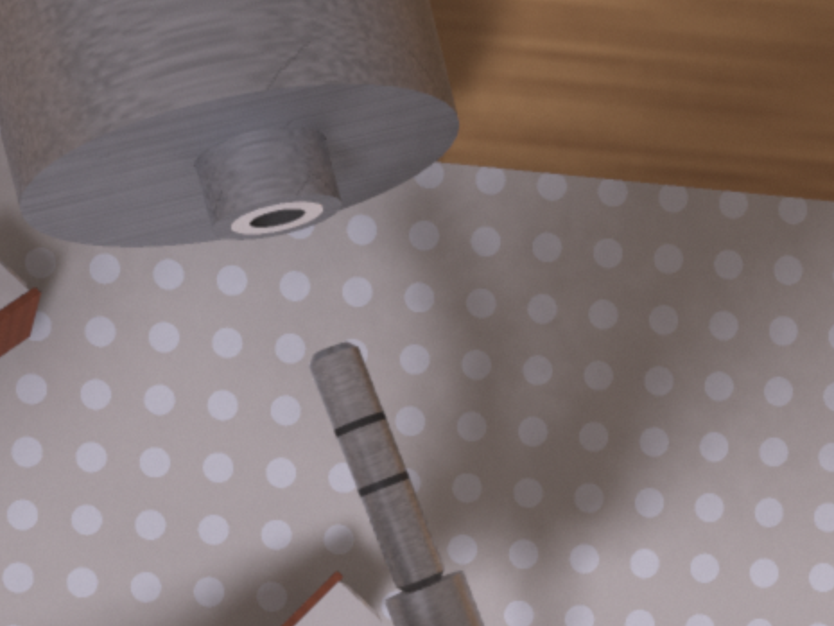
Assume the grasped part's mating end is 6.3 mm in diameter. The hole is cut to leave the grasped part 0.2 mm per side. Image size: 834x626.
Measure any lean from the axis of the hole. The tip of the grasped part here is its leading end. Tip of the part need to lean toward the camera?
No
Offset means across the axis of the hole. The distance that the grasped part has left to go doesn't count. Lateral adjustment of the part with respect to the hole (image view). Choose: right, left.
Left
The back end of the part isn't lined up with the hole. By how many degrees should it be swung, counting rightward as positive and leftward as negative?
-7°
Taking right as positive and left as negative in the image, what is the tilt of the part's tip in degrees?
-7°
